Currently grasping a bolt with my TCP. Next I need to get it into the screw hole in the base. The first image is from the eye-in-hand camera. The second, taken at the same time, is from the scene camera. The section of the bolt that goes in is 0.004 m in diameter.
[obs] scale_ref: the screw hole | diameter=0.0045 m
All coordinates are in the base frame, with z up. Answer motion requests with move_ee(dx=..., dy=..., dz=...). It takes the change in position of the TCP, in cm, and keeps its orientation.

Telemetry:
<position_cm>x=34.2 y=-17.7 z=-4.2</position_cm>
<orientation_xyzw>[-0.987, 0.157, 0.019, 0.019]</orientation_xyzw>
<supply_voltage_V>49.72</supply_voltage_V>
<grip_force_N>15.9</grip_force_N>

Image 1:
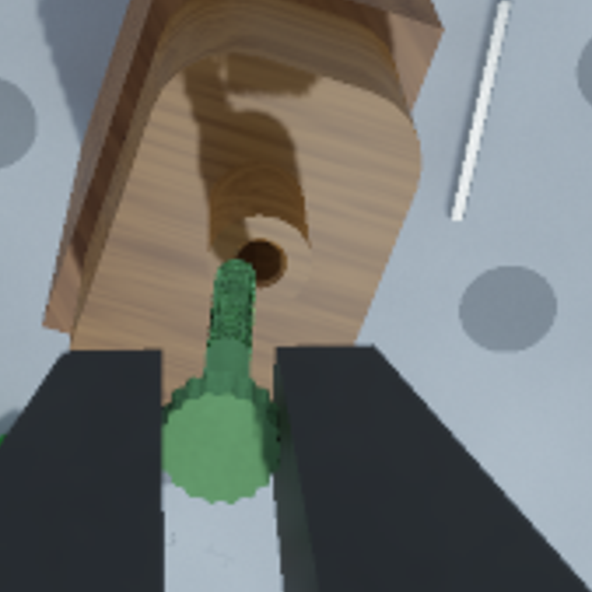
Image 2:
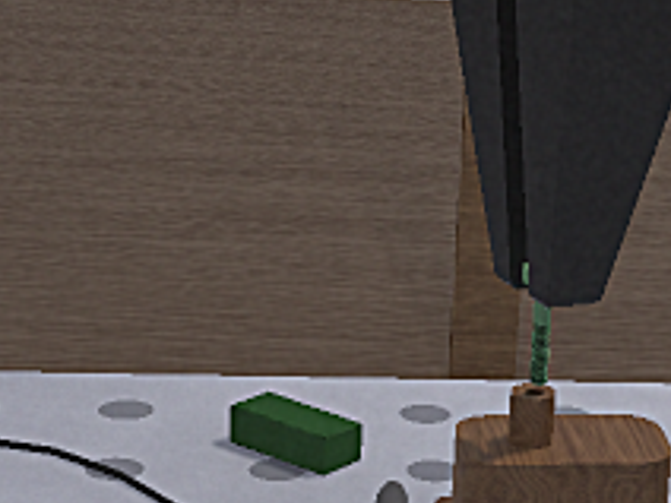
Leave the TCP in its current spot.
move_ee(dx=0.0, dy=0.0, dz=0.0)
